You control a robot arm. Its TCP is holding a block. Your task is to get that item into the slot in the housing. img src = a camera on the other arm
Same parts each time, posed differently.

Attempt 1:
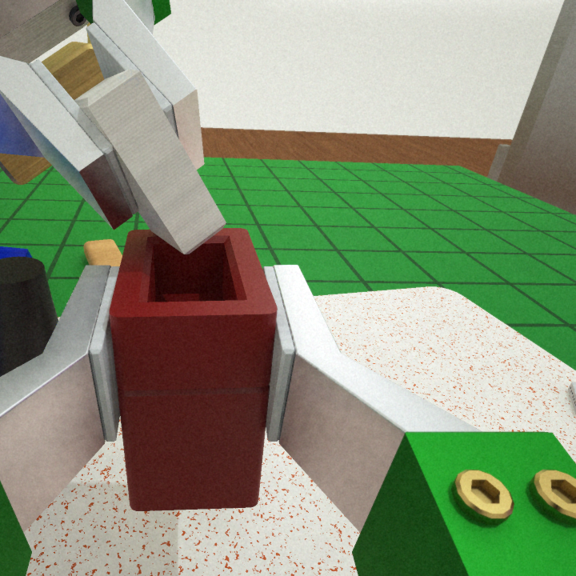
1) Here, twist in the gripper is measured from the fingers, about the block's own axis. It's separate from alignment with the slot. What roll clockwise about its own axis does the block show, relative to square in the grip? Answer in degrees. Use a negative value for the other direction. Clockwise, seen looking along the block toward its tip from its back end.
0
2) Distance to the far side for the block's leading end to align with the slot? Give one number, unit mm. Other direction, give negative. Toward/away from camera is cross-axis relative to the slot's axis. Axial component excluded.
-8.7
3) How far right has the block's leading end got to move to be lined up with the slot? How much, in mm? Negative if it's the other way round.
0.4
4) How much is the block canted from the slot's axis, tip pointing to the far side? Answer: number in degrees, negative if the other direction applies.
4
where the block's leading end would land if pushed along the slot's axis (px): (188, 245)

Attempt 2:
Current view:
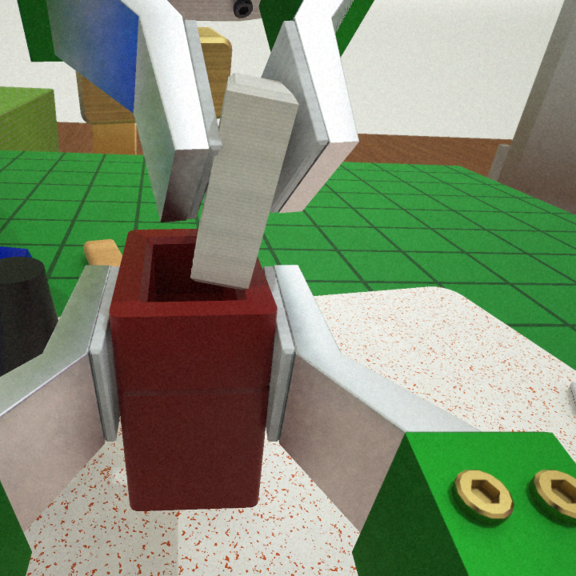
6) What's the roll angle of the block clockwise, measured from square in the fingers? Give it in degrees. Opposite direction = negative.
17
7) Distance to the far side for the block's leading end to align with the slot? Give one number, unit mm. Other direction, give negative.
1.0
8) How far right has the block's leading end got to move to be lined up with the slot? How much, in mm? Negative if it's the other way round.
-5.5
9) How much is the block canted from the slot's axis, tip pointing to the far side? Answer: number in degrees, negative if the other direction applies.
1
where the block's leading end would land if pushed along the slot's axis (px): (219, 266)

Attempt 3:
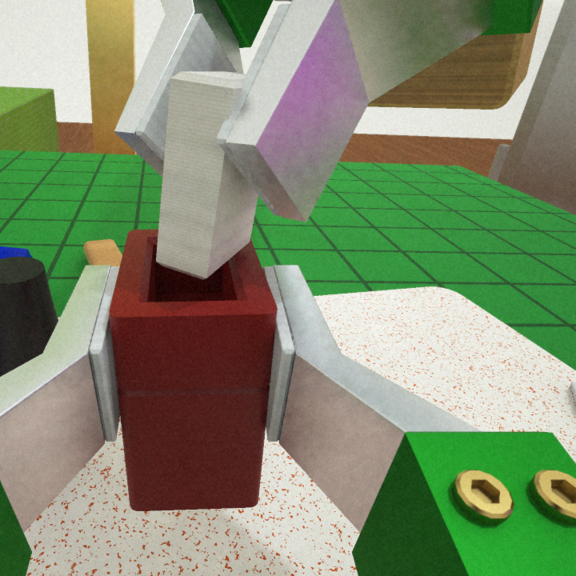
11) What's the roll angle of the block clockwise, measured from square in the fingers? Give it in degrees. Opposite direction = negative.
-14
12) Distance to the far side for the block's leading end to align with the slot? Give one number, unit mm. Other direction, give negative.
-0.4
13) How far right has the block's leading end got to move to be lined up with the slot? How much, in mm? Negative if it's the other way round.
-2.9
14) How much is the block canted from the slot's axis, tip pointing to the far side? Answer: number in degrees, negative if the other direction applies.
0
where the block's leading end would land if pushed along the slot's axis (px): (205, 263)

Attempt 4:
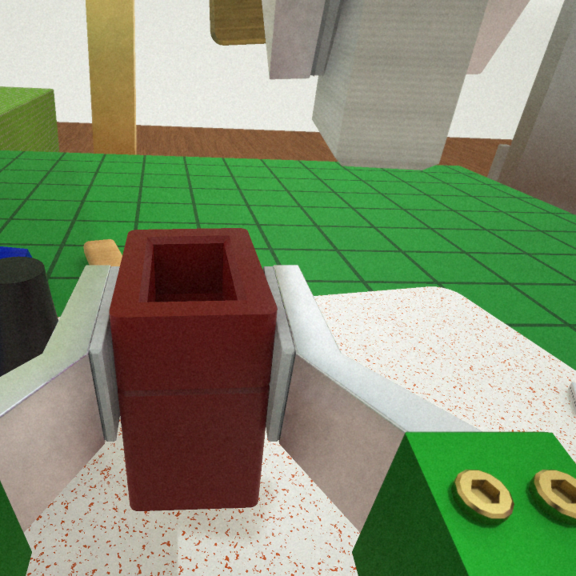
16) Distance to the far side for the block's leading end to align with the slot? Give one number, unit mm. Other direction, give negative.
19.8
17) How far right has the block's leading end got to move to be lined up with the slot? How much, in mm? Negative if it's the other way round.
-23.8
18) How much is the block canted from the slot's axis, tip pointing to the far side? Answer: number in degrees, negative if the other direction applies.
2
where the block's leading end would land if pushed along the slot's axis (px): (331, 331)

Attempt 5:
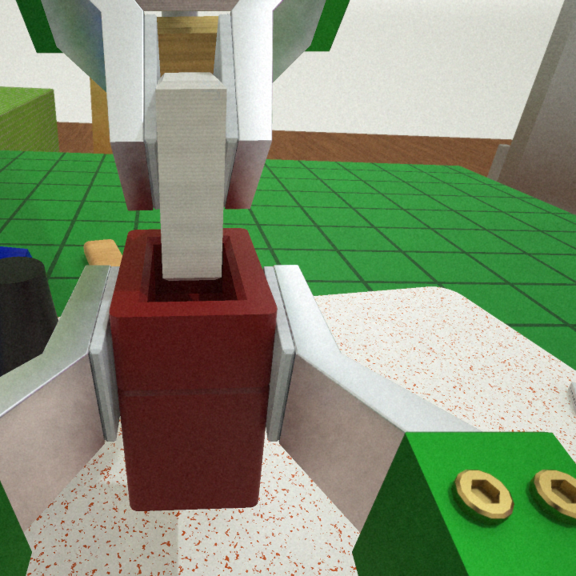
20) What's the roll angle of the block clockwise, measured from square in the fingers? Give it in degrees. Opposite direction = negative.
0
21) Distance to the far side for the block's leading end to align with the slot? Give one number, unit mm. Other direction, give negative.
0.0
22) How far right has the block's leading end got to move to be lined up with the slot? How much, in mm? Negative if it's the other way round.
0.0
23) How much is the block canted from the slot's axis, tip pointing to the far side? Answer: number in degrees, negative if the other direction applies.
0
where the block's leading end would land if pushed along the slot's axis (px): (190, 264)

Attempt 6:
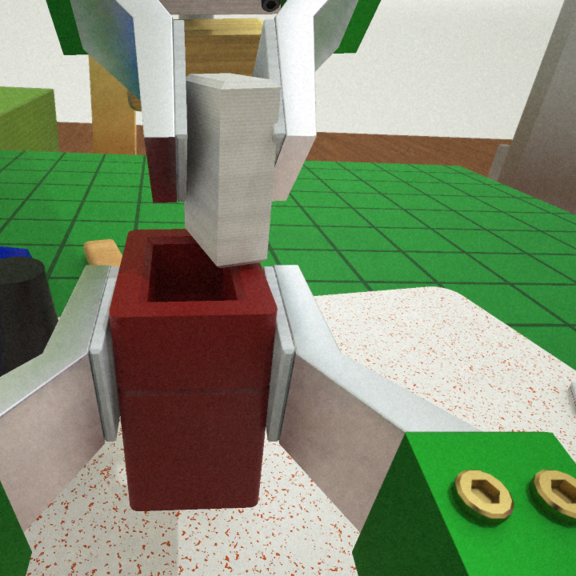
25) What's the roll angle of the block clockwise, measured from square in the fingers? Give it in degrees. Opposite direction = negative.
-15
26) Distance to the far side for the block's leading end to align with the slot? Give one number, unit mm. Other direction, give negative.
-6.8
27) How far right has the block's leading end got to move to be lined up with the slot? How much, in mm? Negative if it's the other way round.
-6.3
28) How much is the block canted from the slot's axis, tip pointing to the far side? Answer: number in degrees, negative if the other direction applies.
0
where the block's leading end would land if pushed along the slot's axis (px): (222, 249)

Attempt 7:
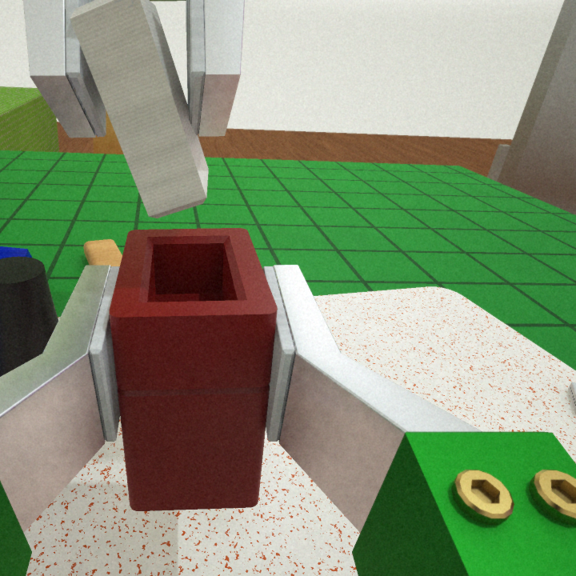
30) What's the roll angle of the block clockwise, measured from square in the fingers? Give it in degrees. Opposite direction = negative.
5
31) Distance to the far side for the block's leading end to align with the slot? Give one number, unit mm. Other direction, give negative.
-2.0
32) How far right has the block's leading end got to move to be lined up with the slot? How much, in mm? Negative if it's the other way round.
1.2
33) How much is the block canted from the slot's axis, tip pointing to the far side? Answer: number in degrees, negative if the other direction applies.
-3
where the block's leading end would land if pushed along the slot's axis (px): (184, 259)

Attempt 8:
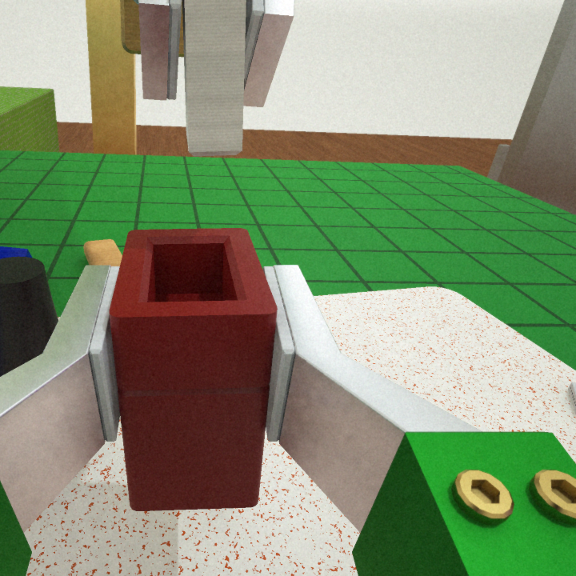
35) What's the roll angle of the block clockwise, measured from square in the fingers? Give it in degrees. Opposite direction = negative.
0
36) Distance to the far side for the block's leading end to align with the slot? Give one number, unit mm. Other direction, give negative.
-17.6
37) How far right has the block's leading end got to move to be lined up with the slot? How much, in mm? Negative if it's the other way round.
-4.1
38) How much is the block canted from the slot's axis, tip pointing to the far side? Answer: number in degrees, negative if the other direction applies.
0
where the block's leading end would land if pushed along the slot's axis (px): (210, 230)
